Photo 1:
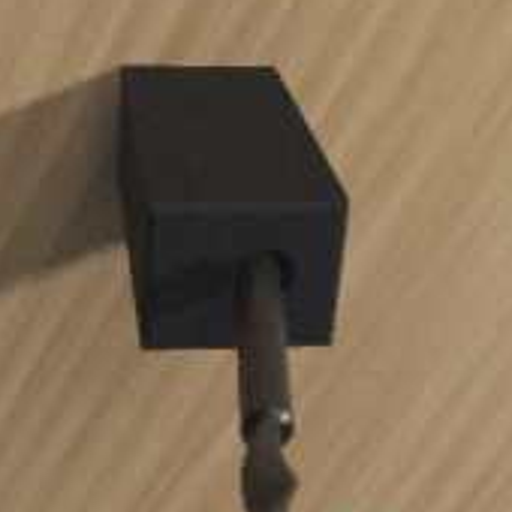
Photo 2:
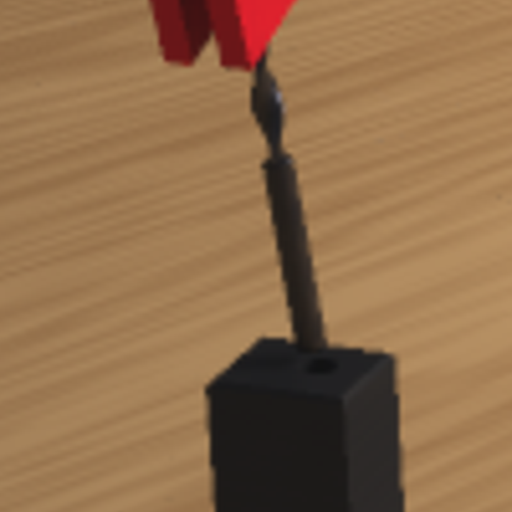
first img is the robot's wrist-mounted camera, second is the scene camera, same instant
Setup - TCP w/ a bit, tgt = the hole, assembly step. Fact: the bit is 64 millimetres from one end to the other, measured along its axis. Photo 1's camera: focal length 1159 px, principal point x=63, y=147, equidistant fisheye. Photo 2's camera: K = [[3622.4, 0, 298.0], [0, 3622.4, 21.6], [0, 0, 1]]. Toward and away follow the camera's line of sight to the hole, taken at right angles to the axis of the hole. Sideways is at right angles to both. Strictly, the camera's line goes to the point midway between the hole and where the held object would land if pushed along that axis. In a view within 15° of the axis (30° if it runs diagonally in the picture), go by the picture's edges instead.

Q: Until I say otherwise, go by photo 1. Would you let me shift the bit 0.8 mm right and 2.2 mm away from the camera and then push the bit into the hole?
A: Not yet. Tilt the bit's rear end 7° right and 3° away from the camera, pivoting on its leading end. Then make that move, and guide it straight in.
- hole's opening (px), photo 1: x=266, y=275
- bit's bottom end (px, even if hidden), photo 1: x=256, y=269
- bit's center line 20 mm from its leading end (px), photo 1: x=263, y=375
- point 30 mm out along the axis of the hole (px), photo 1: x=324, y=446
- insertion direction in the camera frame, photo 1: [-0.02, -0.39, 0.92]
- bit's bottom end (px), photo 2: x=311, y=348
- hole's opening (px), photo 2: x=317, y=366
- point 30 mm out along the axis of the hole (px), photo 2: x=305, y=168
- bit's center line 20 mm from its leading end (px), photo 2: x=287, y=217
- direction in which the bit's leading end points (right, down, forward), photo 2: [0.17, 0.95, 0.24]
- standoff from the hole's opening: 1.8 mm
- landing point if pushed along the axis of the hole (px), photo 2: x=312, y=360
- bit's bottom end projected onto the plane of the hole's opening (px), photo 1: x=253, y=261
